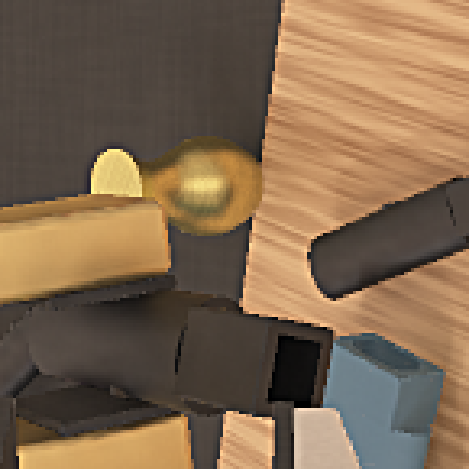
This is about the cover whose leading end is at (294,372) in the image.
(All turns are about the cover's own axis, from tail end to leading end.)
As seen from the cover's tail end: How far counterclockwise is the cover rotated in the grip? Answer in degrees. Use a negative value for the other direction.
20

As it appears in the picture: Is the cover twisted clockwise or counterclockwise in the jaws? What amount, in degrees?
20° clockwise

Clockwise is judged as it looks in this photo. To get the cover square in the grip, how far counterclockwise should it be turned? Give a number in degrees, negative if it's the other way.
20
